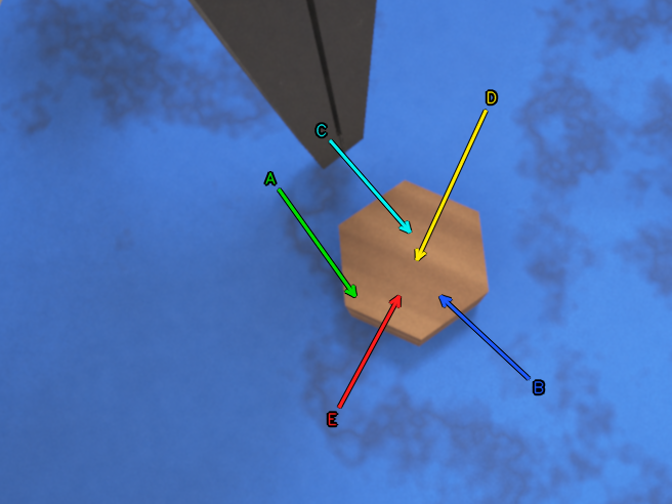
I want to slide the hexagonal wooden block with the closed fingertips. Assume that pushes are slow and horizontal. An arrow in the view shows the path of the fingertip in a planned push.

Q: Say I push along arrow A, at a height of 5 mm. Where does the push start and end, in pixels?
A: From (279, 190) to (354, 295)

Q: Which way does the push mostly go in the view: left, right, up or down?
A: down

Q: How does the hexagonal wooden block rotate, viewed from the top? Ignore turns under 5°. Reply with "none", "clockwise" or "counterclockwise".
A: counterclockwise
